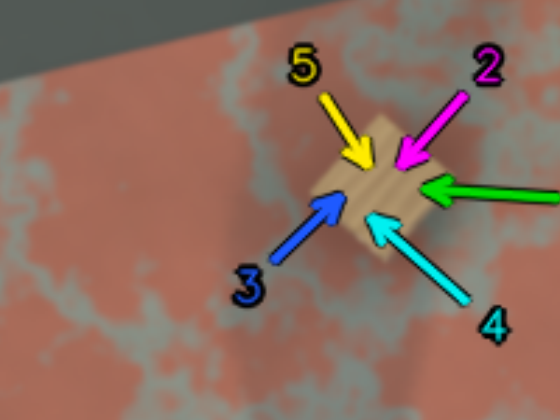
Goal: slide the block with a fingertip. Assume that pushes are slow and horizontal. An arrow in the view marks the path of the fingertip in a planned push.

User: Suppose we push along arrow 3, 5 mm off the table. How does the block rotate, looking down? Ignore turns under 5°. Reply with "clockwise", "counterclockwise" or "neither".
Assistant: clockwise
